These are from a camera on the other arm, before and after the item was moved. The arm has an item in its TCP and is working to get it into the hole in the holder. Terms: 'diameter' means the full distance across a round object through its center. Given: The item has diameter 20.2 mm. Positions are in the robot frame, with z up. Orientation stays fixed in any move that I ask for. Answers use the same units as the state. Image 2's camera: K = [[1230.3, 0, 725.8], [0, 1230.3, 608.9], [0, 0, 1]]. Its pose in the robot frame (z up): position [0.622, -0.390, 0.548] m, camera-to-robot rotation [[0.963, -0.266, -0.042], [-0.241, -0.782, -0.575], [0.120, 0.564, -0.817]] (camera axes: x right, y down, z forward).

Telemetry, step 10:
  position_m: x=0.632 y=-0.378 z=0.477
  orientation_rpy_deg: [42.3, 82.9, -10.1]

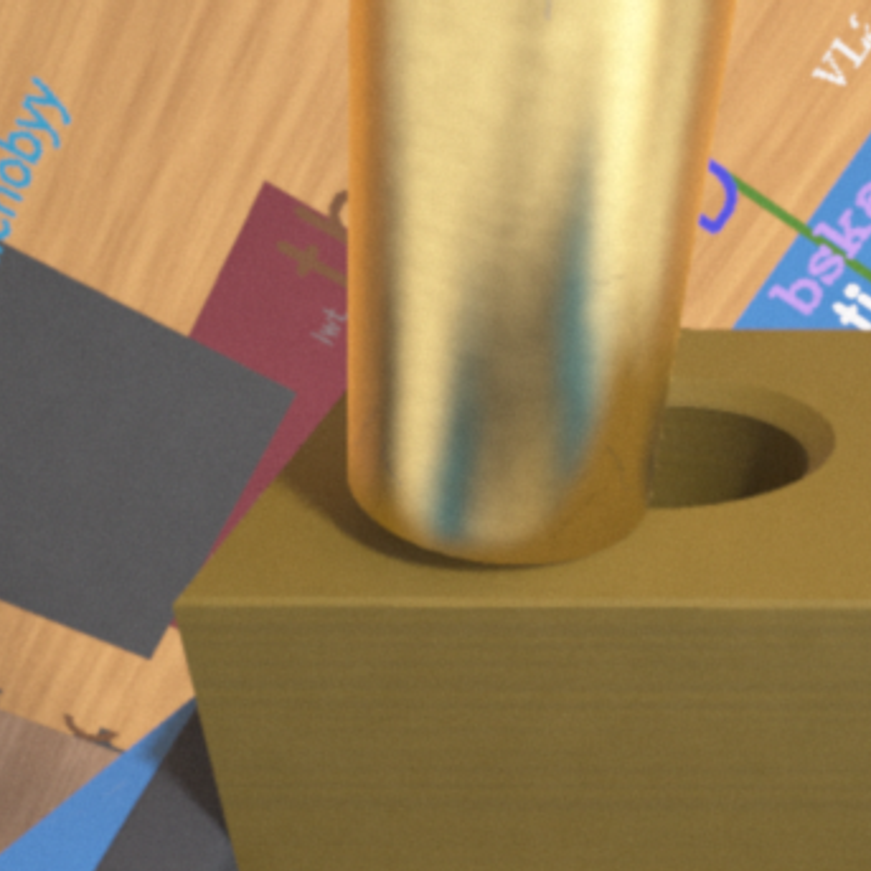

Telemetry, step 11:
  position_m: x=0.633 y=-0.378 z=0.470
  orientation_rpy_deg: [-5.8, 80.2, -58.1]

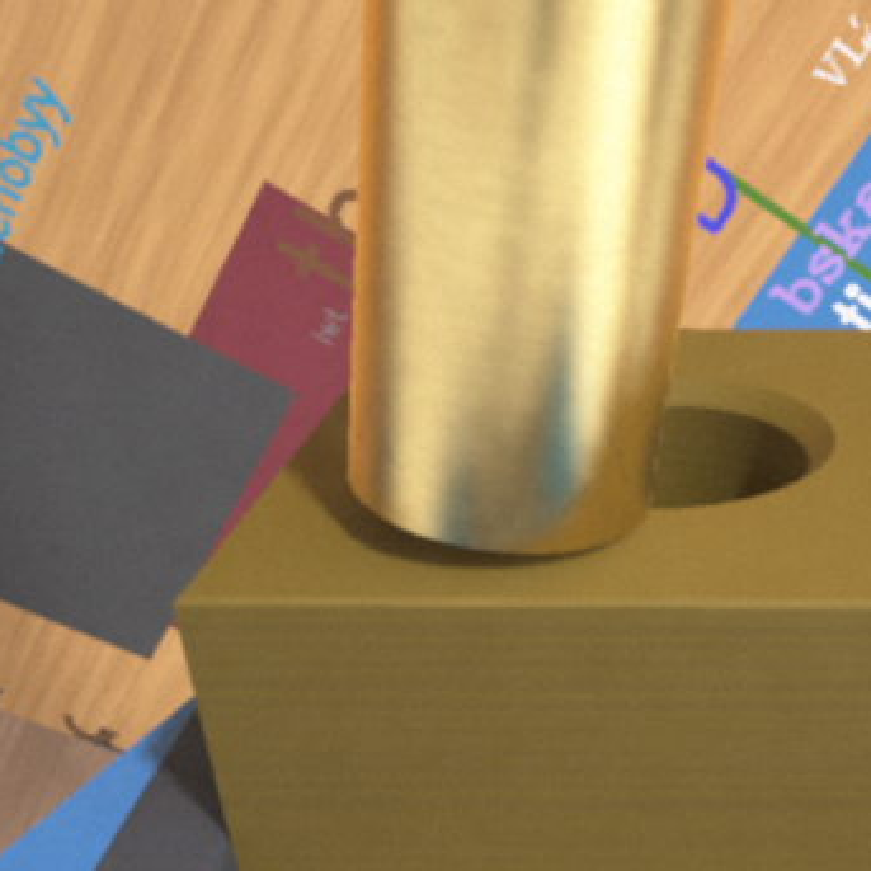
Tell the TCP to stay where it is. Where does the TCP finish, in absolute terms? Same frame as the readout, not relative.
x=0.633 y=-0.378 z=0.470
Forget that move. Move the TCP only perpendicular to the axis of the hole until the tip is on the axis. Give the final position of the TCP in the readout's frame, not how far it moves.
x=0.644 y=-0.382 z=0.458
